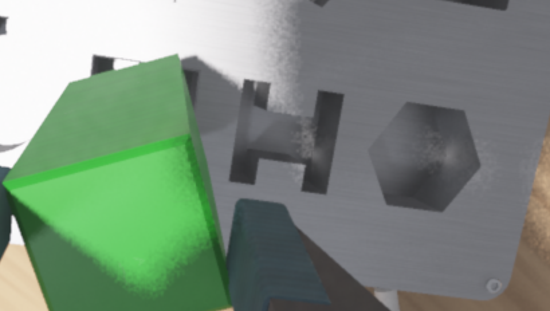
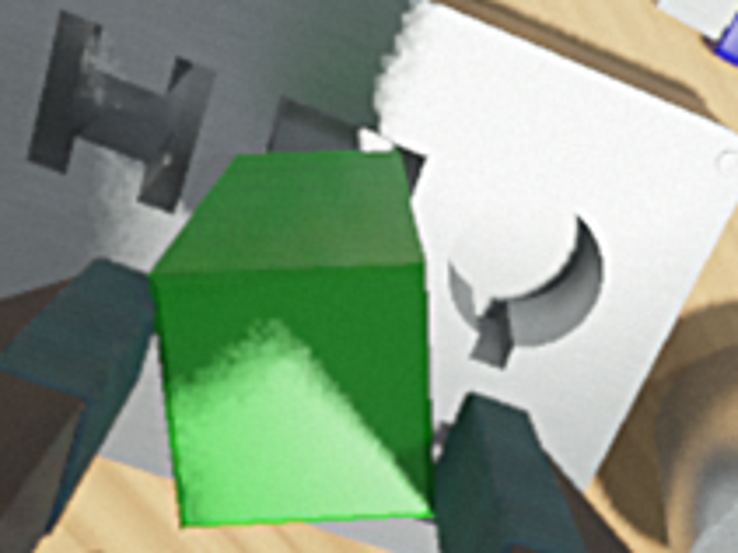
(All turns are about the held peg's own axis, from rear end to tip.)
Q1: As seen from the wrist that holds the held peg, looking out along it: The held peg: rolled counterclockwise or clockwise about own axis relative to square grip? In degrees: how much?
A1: Counterclockwise, 23.1°
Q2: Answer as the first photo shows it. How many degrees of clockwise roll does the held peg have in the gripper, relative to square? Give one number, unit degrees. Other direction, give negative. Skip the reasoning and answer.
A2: -23.1
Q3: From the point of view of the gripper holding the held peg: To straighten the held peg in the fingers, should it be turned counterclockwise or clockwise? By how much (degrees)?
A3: Clockwise, 23.1°
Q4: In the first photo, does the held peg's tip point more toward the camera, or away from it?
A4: Away
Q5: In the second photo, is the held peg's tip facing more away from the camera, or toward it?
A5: Away
